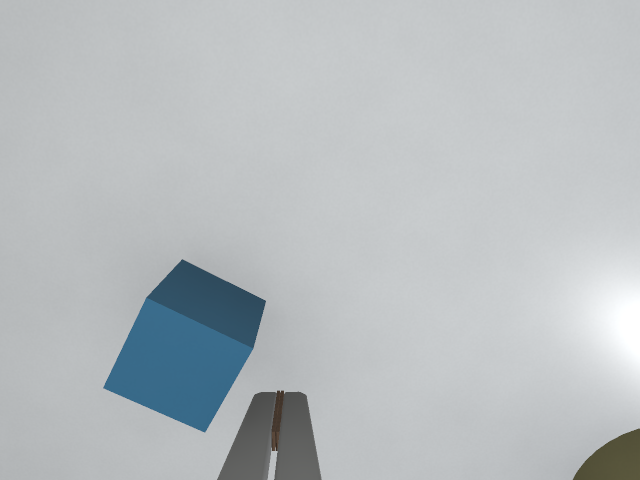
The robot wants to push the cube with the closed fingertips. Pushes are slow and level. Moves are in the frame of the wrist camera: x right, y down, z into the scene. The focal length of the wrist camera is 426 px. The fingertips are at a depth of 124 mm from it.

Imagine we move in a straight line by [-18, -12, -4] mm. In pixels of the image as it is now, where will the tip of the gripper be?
[214, 360]

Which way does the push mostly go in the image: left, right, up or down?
left

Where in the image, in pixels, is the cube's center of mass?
[192, 340]

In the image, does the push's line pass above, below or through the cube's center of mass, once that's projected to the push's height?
Below it

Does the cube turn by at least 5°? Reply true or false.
true
